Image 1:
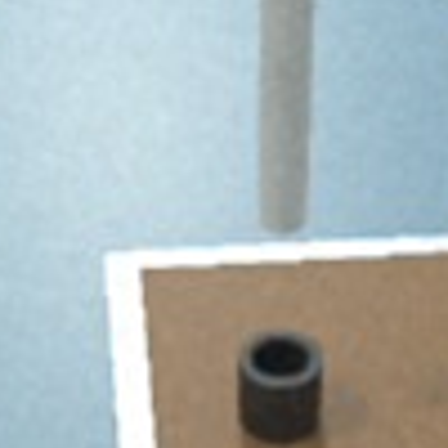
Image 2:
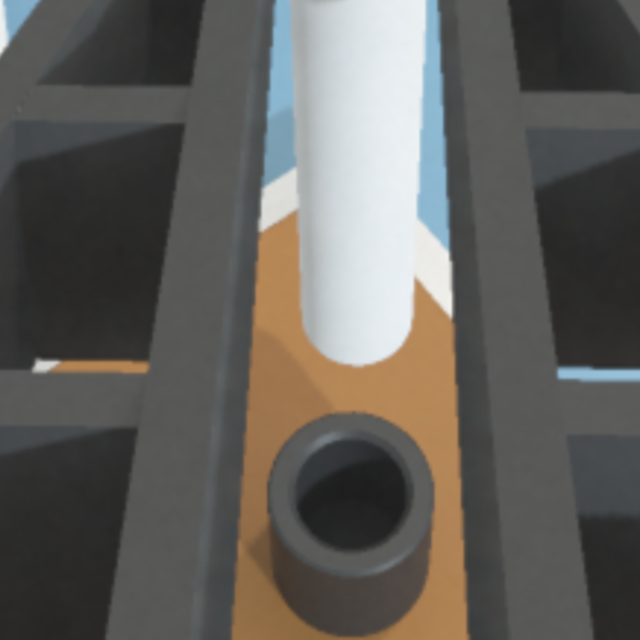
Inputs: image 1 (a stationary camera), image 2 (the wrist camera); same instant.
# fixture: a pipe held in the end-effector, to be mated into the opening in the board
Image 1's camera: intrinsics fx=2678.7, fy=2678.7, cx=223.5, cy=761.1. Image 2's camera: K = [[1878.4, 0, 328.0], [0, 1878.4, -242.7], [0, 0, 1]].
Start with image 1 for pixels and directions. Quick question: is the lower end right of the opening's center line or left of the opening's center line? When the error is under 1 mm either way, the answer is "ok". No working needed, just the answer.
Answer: ok
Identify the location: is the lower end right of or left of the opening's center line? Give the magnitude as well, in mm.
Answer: 0.5 mm left
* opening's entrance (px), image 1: (280, 357)
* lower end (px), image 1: (281, 218)
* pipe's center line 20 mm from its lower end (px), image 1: (283, 136)
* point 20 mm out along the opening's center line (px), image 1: (282, 284)
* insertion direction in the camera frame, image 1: [0.00, 0.62, 0.79]
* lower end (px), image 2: (356, 313)
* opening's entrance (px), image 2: (350, 490)
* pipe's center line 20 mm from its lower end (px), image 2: (357, 194)
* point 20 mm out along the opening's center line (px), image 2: (351, 401)
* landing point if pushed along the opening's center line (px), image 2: (355, 488)
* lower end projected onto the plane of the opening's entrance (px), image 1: (278, 356)
